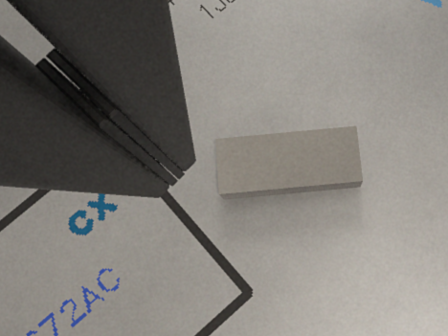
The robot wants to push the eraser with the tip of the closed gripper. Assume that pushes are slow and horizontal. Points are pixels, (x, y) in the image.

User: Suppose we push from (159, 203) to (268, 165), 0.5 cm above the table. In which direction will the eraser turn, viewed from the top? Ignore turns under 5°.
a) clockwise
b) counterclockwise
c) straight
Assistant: c
